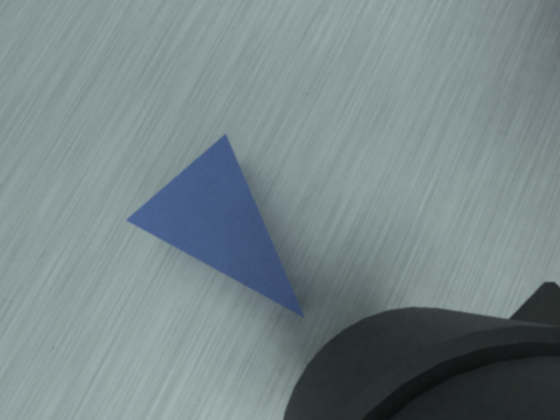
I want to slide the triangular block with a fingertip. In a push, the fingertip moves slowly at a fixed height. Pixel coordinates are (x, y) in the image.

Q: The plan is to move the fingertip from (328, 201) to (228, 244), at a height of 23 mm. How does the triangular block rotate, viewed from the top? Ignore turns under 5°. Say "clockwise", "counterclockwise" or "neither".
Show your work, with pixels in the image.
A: In the image, it goes mostly left.
The center of mass is at (225, 228).
The push's line passes below the center of mass.
Pushing left, below the center of mass, turns it clockwise.
Answer: clockwise
